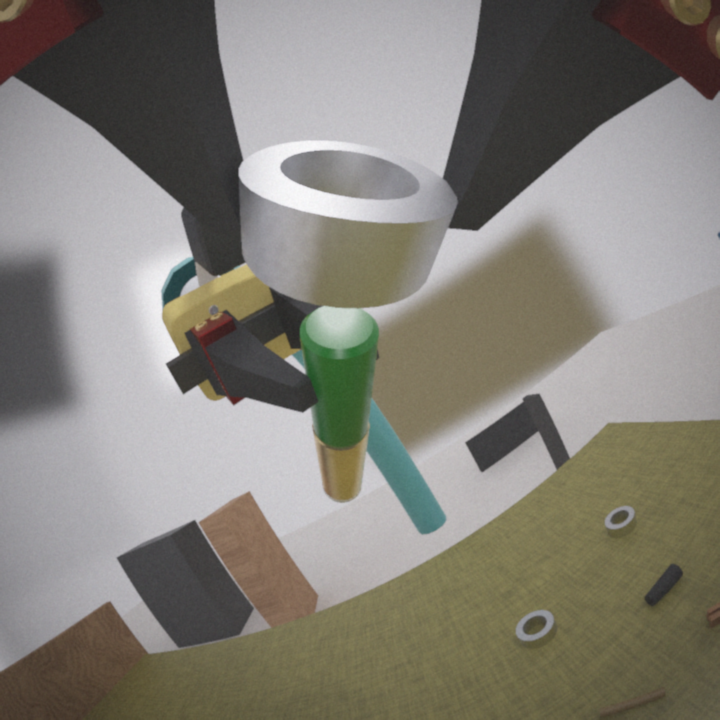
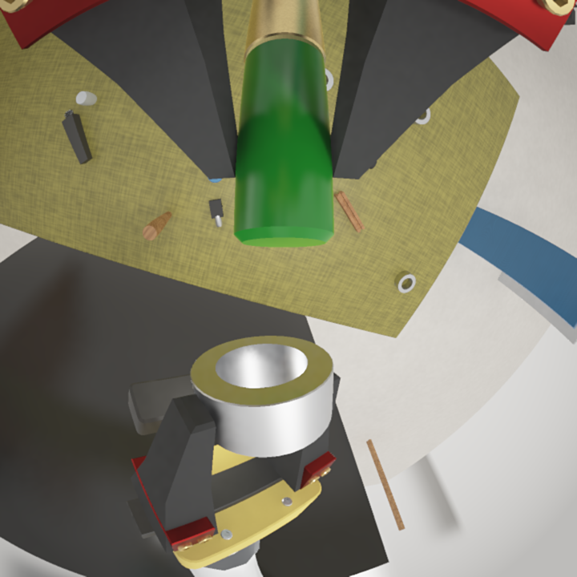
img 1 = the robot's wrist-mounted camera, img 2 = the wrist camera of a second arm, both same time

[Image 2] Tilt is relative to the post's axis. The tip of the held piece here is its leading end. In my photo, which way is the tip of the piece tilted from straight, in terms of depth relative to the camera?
Toward the camera

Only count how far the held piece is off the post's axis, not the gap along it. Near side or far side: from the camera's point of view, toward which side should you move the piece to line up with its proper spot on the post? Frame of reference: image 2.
Near side

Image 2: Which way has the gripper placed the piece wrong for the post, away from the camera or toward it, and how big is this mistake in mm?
Away from the camera, 7.6 mm.
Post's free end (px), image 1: (339, 324)
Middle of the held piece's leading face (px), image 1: (338, 243)
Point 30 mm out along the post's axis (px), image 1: (339, 234)
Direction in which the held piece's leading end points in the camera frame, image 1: [-0.17, 0.59, 0.79]
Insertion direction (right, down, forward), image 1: [-0.04, 0.66, 0.75]
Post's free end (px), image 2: (283, 243)
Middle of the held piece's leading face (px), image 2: (261, 362)
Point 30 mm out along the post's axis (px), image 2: (284, 363)
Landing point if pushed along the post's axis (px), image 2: (259, 246)
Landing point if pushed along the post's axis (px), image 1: (339, 347)

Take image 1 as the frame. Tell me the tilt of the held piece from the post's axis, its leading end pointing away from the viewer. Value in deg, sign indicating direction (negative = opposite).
5
